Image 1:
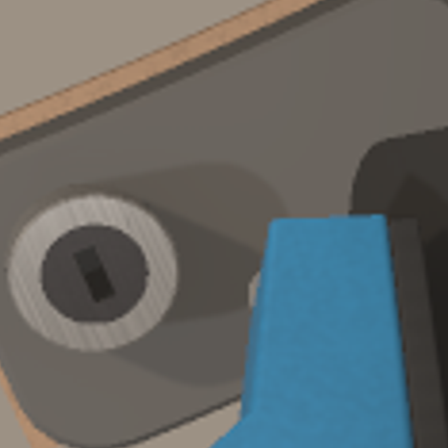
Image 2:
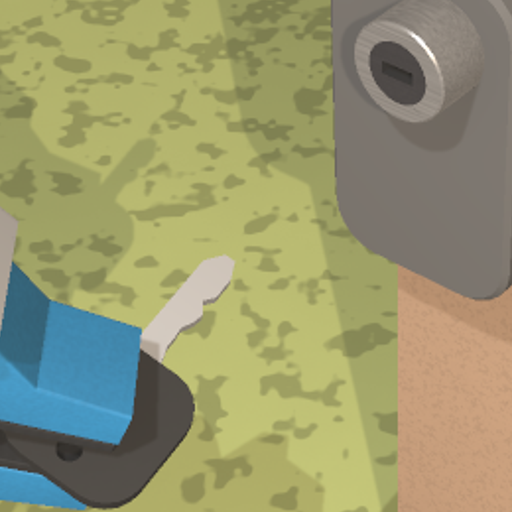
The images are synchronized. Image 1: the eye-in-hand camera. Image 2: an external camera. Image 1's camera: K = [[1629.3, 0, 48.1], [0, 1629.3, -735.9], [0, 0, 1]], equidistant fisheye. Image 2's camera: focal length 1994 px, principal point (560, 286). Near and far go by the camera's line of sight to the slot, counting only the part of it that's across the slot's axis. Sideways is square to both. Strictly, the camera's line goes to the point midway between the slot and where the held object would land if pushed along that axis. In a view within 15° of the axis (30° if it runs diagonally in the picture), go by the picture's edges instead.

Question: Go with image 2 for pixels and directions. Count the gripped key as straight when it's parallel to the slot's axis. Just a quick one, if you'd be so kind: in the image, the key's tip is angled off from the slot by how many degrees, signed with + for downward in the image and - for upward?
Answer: -12°
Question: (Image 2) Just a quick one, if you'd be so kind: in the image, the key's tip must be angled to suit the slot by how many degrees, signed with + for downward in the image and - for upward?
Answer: +12°
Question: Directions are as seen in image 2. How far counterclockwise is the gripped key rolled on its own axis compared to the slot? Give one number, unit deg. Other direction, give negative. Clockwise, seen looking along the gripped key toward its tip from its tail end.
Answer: -24
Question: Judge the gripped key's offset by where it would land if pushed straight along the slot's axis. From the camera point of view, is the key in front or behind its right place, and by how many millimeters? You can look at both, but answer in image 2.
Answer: Behind, 9.2 mm
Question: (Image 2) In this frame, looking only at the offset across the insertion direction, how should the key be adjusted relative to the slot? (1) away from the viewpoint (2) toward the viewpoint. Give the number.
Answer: 2
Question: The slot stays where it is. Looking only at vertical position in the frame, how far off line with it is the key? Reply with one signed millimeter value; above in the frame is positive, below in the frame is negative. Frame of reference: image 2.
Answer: -8.4 mm
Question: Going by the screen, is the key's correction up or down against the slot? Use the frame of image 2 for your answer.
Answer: The correction is up on the screen.
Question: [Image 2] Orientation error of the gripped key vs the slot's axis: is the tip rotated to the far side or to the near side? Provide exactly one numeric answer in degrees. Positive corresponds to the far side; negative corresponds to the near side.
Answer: -11
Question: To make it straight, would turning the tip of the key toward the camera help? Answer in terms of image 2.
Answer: No
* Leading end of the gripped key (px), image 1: (260, 293)
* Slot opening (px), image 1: (94, 274)
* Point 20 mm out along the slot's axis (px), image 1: (108, 305)
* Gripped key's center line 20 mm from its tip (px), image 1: (363, 293)
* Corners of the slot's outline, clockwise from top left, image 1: (72, 254), (93, 245), (116, 294), (95, 303)
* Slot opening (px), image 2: (397, 73)
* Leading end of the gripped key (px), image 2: (229, 260)
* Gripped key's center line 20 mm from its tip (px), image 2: (152, 352)
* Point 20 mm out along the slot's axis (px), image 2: (322, 127)
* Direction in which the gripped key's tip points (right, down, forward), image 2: [0.52, -0.72, 0.47]
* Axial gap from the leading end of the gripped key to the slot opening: 44.0 mm
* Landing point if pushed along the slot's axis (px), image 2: (398, 133)
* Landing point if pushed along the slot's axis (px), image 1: (195, 229)
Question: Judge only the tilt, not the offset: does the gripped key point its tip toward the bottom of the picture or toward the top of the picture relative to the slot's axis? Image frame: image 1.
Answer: Down
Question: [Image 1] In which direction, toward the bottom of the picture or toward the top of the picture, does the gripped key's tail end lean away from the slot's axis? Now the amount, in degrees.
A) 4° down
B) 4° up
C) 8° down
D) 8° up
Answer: D
